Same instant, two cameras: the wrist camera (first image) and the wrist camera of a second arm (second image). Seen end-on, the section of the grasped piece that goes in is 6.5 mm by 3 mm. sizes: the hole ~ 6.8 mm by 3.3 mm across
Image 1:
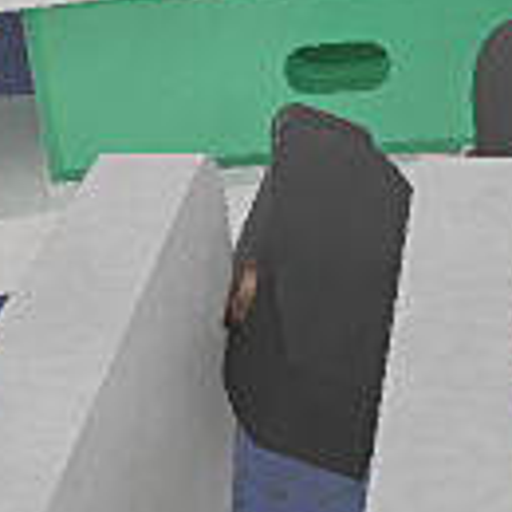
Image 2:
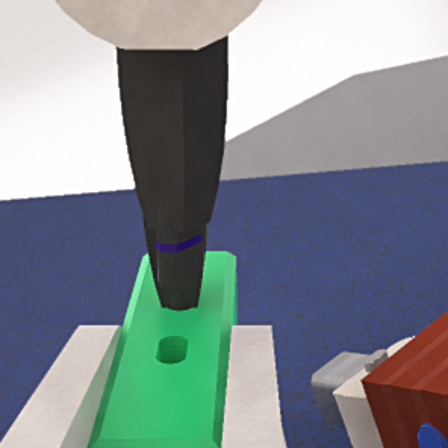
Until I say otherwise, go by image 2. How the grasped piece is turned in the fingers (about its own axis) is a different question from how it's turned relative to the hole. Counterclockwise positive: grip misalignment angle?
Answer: -23°
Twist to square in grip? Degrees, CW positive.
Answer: -23°
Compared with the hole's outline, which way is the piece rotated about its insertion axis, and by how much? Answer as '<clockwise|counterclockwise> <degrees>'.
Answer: clockwise 28
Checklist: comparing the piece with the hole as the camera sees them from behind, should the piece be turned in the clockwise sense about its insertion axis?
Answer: No
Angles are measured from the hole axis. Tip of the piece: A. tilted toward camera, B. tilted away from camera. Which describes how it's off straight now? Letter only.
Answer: A
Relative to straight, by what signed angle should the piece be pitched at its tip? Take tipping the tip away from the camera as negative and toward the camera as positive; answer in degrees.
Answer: -5°
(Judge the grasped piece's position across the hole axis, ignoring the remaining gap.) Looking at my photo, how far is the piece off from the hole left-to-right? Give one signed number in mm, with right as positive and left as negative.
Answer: +1.3 mm
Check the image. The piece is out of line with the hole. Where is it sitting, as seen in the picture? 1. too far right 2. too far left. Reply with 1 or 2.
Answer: 1
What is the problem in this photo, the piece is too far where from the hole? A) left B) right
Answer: B
